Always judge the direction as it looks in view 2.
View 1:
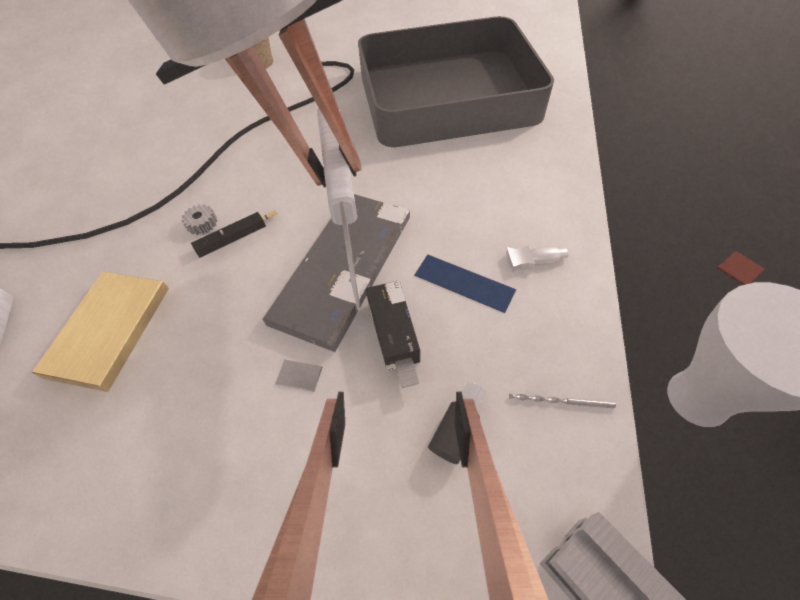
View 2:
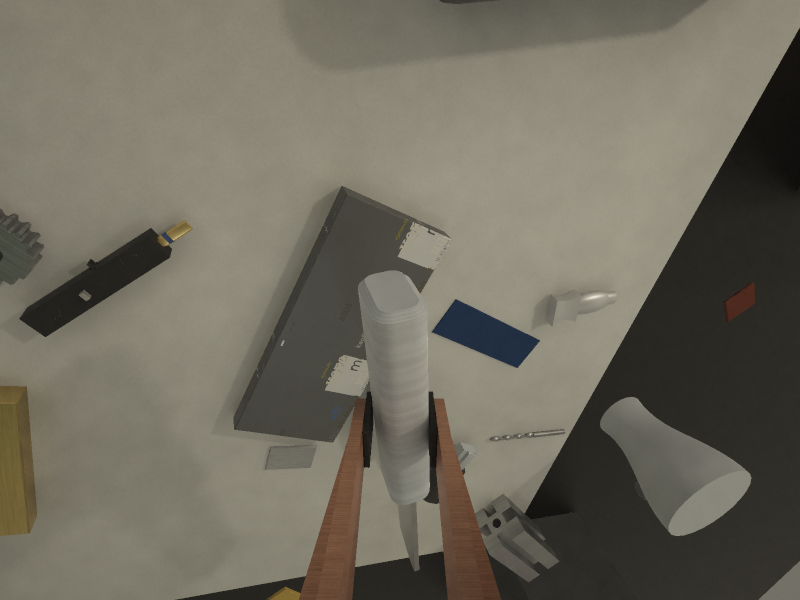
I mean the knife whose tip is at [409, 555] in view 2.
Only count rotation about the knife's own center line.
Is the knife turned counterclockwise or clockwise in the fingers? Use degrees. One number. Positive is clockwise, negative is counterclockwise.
-18
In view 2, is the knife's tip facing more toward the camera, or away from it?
away
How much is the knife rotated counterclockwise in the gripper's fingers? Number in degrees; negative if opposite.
18
